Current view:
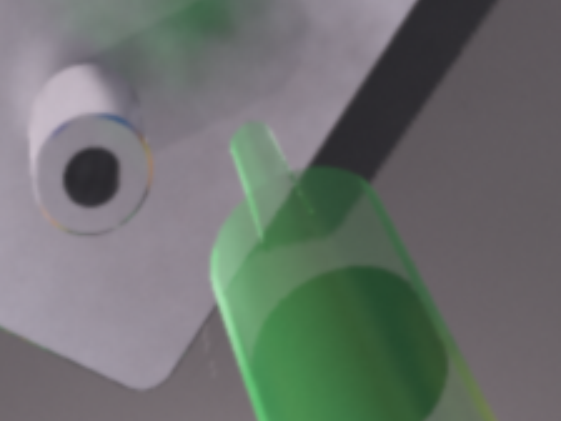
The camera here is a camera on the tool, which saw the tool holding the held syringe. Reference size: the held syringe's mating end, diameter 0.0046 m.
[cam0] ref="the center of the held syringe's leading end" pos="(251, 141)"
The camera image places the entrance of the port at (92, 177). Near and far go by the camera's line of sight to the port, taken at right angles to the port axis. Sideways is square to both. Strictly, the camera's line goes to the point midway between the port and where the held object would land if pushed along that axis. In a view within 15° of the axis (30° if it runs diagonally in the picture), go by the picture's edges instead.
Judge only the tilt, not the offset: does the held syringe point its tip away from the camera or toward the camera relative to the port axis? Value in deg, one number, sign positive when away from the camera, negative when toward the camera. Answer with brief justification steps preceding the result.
Tip at (251, 141)
30 mm back along its center line: (327, 321)
If it were straight, that would be at (307, 284)
The difference has a component of 43.1 px away from the camera
At about 12.01 px/mm, that's 43.1 / 12.01 = 3.6 mm
Its rear end leans asin(3.6 / 30) = 7° that way, so its tip points toward the camera
Final answer: -7

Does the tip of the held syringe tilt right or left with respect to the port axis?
Left

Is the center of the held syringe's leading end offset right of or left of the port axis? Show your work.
Tip at (251, 141), port at (92, 177)
Gap along the axis ≈ 0.5 mm
Pushed straight in, it lands at (250, 139)
Its miss has a component of 163.4 px right
Scale that way ≈ 11.35 px/mm
Offset = 163.4 / 11.35 = 14.4 mm
Final answer: Right
